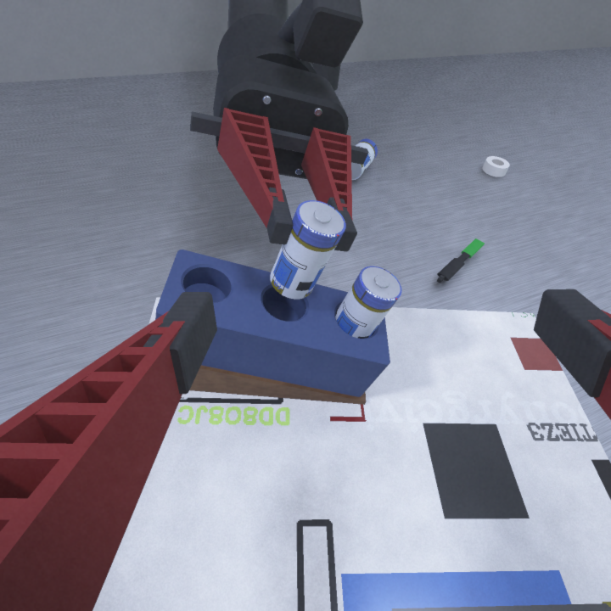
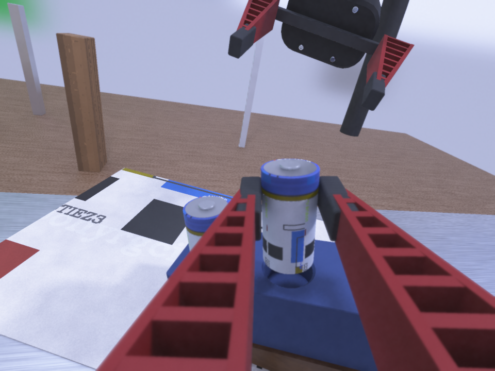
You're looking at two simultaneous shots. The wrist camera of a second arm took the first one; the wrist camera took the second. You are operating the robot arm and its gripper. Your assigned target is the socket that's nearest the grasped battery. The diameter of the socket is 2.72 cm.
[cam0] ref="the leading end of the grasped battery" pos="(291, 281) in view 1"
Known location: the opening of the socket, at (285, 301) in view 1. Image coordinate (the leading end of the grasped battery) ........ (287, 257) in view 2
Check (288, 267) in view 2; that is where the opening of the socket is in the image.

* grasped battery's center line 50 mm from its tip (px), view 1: (321, 217)
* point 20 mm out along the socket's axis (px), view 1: (295, 279)
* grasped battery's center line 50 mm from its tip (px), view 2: (289, 166)
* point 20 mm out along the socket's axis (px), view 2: (289, 238)
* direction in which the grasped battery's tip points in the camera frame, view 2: [0.05, 0.92, 0.40]
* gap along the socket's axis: 12.0 mm
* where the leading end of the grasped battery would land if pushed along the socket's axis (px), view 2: (287, 274)
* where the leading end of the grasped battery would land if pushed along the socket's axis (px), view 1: (285, 295)
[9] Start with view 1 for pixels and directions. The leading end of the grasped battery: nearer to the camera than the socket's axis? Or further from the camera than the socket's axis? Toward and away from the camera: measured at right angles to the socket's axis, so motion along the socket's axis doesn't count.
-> further
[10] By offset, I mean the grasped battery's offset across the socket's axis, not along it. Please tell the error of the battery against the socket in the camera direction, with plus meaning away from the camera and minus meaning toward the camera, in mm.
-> +5.2 mm
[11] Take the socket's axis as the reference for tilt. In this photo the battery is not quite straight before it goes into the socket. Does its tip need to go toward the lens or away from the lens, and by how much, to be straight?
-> Toward the lens, 2°
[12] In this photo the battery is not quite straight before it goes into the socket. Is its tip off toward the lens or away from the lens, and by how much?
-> Away from the lens, 2°
